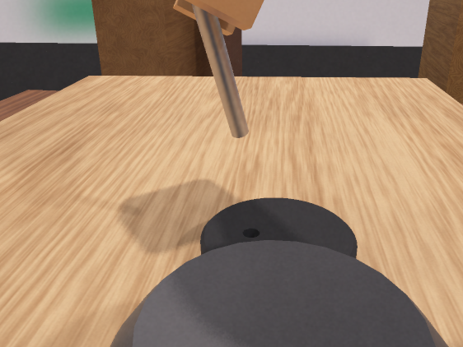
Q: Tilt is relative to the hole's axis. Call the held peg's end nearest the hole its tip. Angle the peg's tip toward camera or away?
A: toward

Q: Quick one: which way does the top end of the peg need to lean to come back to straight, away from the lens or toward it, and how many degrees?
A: Away from the lens, 18°

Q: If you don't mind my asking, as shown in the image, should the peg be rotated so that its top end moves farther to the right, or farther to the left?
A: Its top end should move 12° farther to the right.

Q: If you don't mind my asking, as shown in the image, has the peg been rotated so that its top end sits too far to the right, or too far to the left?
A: Its top end sits 12° too far to the left.

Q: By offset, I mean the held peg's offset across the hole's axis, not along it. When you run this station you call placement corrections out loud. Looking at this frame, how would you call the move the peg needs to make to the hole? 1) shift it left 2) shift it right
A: 2

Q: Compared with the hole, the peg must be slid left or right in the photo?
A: Right

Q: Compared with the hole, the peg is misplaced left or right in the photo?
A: Left
